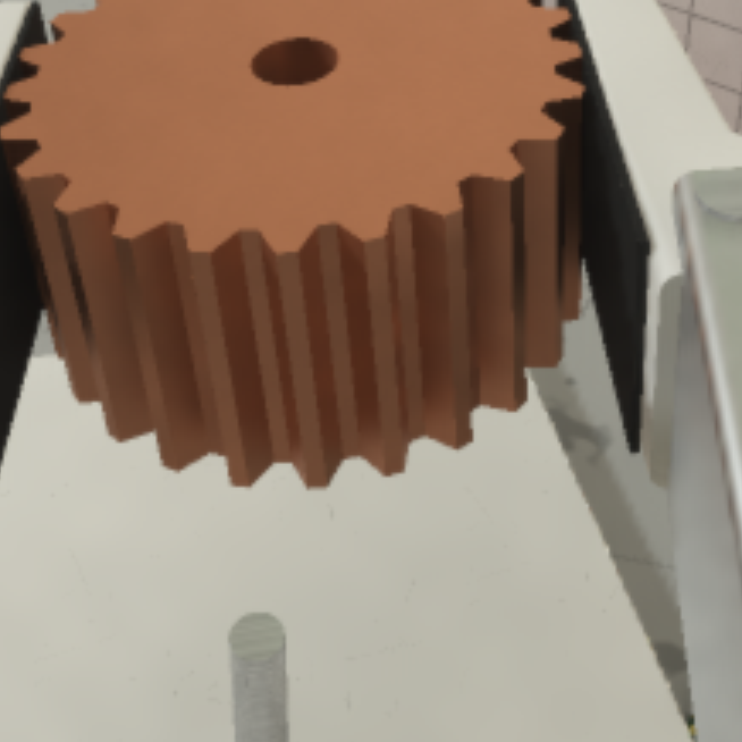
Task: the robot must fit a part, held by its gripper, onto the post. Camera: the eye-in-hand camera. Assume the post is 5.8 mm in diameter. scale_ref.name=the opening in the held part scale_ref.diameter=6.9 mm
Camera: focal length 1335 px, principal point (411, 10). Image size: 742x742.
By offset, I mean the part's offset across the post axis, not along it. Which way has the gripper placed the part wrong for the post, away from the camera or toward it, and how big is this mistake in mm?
Toward the camera, 2.6 mm.
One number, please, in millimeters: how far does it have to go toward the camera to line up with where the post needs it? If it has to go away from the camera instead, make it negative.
-2.6 mm
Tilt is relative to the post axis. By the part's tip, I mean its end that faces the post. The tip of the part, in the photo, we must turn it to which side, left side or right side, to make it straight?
left
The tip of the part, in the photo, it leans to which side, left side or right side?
right
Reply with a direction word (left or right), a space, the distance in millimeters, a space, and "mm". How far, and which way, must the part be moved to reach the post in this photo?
left 7.0 mm
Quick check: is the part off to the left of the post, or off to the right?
It's off to the right.
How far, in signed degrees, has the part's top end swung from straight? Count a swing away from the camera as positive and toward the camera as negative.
-4°
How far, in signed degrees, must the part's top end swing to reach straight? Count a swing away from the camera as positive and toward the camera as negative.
+4°
